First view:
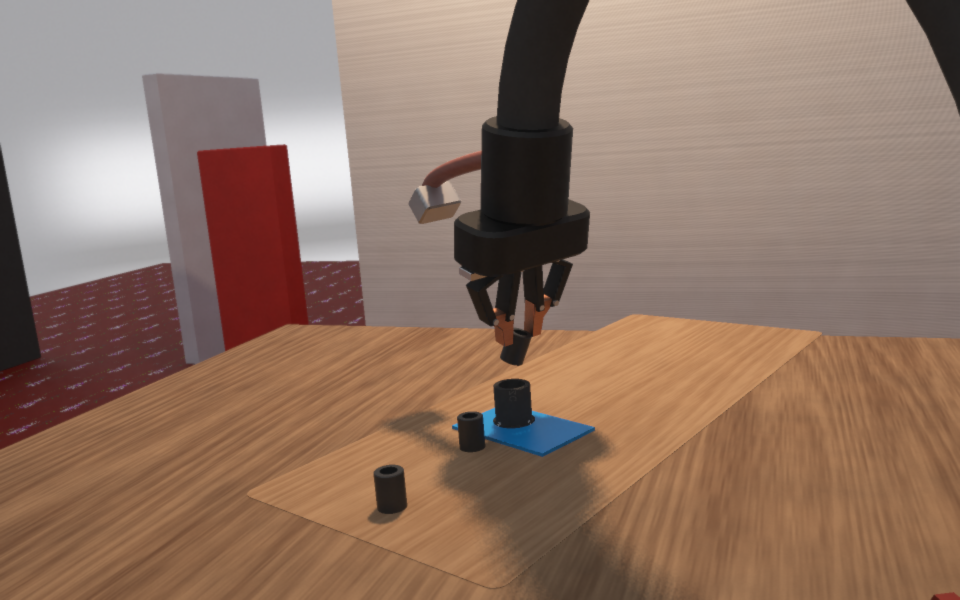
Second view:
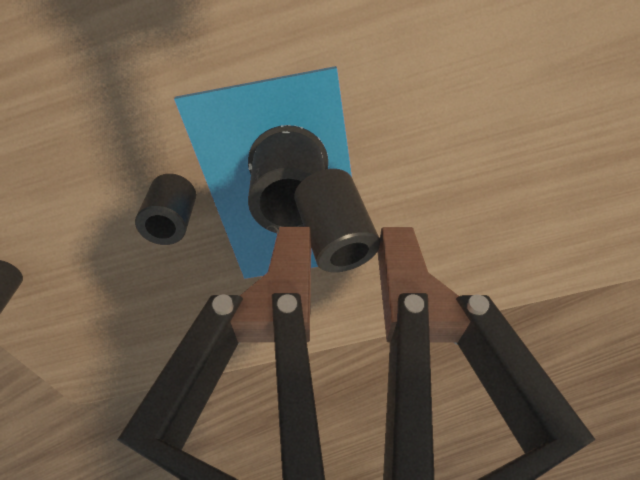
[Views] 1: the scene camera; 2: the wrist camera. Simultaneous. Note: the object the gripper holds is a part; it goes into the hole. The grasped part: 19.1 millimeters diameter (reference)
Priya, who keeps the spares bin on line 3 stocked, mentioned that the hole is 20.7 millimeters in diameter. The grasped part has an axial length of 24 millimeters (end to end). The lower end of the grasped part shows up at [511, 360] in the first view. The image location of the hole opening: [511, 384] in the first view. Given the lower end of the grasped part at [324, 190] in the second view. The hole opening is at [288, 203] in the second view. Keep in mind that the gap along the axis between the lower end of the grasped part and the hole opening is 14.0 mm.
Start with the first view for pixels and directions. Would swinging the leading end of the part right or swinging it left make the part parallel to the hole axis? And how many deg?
Right, 20.8°
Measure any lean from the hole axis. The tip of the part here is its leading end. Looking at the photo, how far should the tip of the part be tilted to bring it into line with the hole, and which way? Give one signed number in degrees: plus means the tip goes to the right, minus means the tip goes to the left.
20.8°
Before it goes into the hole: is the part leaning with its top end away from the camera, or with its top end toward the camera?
toward
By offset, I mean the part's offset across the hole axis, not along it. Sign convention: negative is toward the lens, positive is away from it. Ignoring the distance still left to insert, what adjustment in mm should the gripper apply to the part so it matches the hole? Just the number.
-18
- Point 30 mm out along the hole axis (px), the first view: [509, 346]
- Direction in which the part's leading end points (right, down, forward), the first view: [-0.28, 0.91, 0.29]
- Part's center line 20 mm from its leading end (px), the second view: [344, 242]
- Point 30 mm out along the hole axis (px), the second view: [289, 260]
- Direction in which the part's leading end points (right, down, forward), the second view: [-0.29, -0.80, 0.53]
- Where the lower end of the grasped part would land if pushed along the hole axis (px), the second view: [321, 168]
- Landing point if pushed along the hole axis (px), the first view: [512, 377]
